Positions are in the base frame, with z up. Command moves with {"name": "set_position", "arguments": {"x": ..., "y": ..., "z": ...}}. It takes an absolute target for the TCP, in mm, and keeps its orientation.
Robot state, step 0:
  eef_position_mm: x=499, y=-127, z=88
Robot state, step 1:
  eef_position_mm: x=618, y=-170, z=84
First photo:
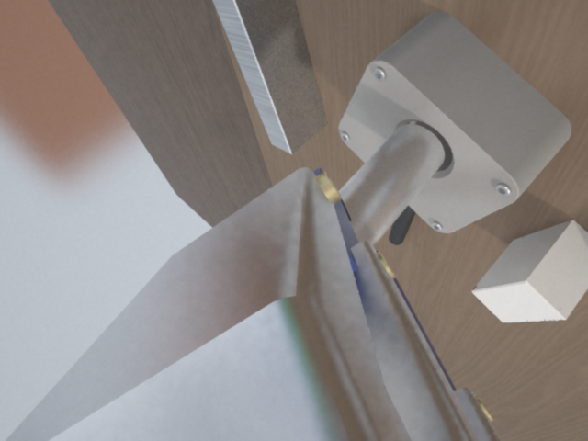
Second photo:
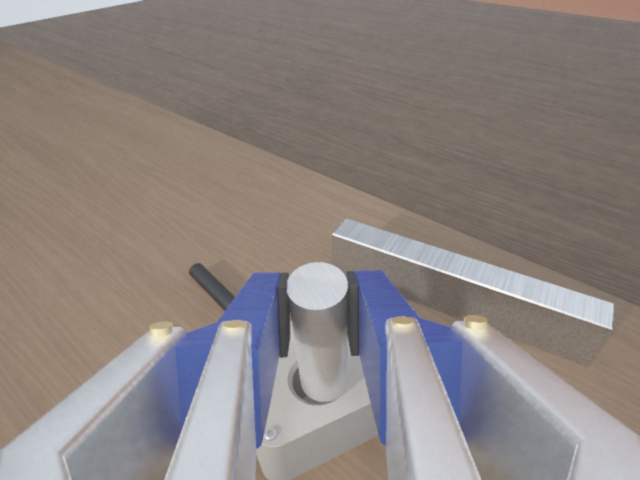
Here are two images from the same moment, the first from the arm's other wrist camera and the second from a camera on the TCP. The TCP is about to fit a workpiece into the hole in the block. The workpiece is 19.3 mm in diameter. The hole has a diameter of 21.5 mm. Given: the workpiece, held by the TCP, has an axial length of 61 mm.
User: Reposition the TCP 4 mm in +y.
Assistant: {"name": "set_position", "arguments": {"x": 618, "y": -166, "z": 84}}
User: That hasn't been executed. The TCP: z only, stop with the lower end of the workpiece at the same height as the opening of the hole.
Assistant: {"name": "set_position", "arguments": {"x": 618, "y": -170, "z": 81}}
